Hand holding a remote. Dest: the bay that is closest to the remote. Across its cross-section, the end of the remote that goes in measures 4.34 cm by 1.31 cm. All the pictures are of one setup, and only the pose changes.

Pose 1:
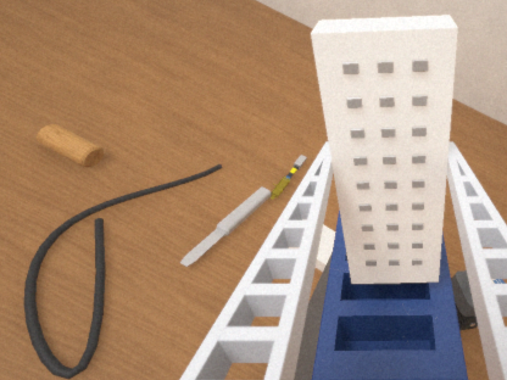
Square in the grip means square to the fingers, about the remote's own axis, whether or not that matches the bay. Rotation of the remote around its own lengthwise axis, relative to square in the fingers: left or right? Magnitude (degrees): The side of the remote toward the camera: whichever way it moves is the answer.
0 deg
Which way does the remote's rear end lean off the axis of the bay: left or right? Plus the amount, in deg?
left, 1 deg
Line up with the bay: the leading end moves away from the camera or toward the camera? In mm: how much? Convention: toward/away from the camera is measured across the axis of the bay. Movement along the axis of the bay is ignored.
away, 0.2 mm
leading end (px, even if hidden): x=394, y=272
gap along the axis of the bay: 11.8 mm

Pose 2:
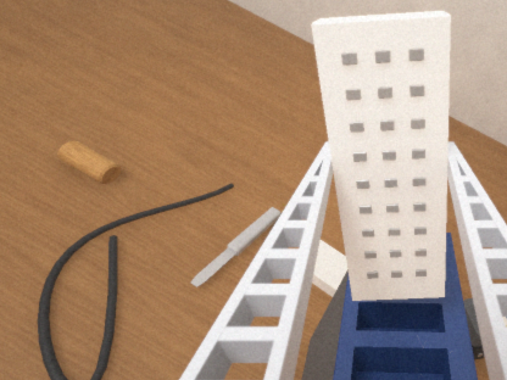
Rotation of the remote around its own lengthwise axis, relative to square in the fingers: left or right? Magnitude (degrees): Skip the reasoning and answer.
0 deg
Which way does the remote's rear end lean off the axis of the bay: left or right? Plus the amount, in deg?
left, 4 deg
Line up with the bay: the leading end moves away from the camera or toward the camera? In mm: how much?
away, 3.4 mm
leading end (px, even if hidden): x=398, y=288
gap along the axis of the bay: 28.6 mm

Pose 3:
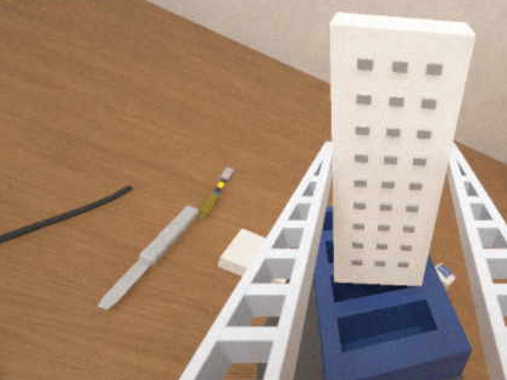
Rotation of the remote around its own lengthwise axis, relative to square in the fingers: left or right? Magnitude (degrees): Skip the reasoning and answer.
0 deg
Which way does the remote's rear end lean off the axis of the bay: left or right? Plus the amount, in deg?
0 deg
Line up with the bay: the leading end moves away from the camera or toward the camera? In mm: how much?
away, 3.9 mm
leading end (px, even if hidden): x=378, y=273
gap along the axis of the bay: 11.6 mm
